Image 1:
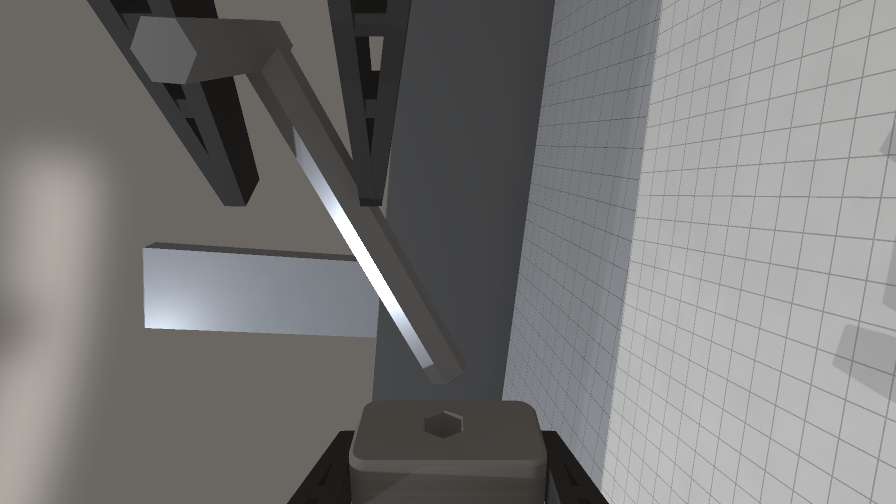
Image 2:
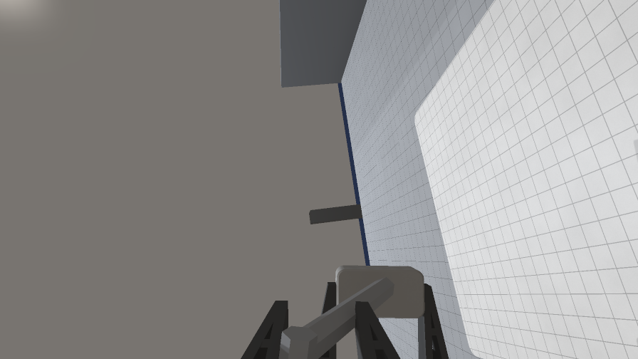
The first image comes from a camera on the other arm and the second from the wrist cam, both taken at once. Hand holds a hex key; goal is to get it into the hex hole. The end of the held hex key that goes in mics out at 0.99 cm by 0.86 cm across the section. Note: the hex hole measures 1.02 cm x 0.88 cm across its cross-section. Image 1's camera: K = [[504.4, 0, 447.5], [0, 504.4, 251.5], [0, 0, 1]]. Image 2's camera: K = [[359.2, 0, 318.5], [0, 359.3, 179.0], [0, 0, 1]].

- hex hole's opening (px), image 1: (443, 423)
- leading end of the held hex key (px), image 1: (449, 373)
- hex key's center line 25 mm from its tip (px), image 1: (401, 290)
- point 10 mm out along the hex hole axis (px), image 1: (443, 388)
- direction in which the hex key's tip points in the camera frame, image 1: [0.44, 0.84, 0.32]
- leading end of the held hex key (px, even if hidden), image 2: (385, 286)
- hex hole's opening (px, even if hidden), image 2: (378, 290)
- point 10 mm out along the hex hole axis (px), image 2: (381, 294)
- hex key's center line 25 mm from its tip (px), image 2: (368, 299)
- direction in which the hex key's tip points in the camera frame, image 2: [0.45, 0.05, 0.89]
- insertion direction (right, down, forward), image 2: [0.01, 0.11, 0.99]
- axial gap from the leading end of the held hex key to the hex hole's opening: 11 mm
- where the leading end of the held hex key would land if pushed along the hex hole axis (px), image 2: (381, 282)
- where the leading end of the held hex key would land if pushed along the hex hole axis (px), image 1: (449, 413)
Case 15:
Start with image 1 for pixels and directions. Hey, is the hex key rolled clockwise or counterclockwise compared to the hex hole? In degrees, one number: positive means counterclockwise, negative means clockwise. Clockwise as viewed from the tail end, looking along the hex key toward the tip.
-8.0
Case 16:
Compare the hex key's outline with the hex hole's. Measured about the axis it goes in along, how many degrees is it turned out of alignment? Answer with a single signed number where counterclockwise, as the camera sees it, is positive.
-8.0 degrees
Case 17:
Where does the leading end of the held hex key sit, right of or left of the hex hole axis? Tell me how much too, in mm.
2 mm right
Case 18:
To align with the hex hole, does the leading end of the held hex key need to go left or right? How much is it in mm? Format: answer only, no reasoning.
2 mm left
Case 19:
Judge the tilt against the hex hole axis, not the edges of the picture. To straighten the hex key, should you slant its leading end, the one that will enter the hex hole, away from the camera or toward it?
toward
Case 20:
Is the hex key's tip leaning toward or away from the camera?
It's leaning away from the camera.
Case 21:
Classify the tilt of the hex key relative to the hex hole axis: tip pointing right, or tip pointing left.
right
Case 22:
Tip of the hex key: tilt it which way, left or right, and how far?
26.4° to the left
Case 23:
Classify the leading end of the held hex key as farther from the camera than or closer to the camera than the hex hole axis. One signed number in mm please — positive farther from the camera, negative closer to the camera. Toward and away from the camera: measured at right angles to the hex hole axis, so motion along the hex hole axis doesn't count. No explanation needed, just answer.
+4
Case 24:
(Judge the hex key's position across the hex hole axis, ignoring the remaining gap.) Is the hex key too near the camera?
No
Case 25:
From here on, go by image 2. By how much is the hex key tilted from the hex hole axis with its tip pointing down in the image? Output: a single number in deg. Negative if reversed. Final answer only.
-2.5
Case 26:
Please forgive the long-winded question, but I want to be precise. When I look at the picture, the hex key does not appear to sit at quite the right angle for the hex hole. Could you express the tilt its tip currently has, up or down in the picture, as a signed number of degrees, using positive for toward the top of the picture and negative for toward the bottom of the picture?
+2.5°
